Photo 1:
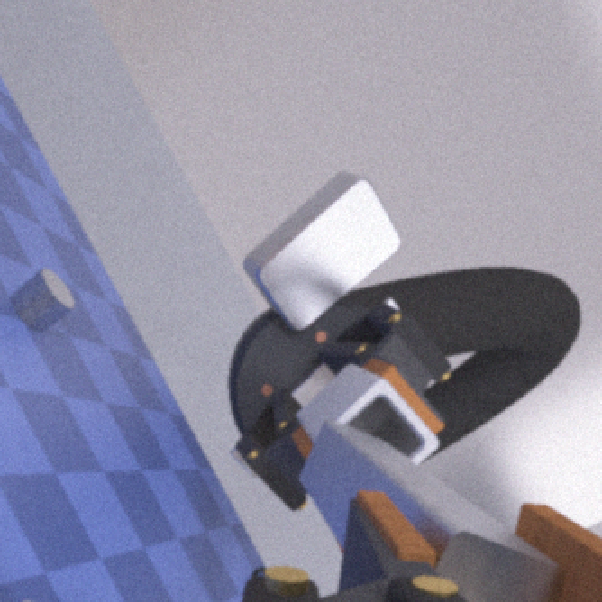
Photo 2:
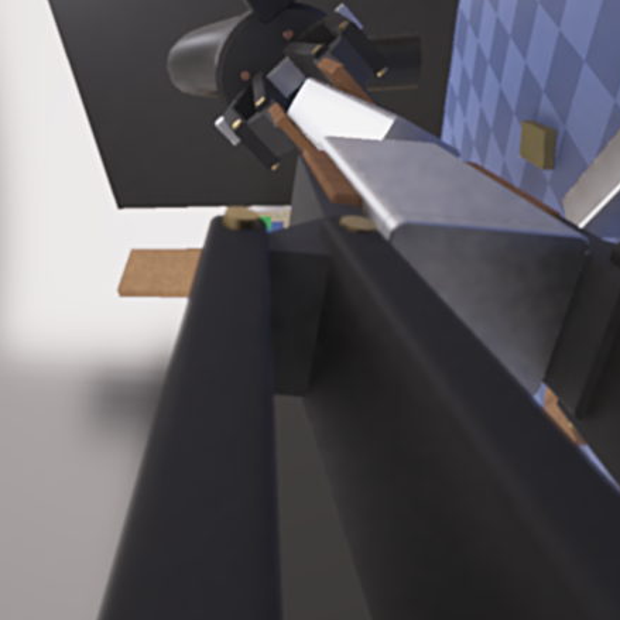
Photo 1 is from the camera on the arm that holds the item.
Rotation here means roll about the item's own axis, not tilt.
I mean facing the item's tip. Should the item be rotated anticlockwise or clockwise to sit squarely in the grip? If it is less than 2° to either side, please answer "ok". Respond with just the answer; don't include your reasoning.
Clockwise
